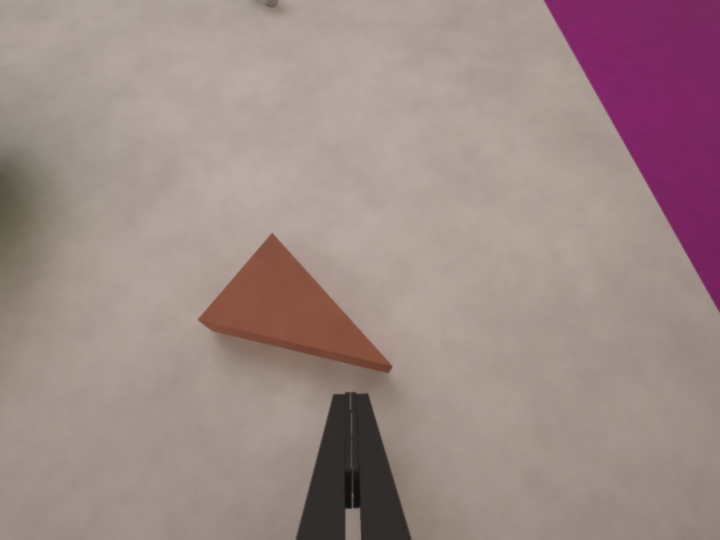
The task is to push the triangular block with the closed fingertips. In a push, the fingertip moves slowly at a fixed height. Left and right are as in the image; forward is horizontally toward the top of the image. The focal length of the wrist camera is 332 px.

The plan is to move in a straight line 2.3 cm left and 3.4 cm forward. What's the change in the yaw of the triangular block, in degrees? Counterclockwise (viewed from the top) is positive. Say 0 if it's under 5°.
15
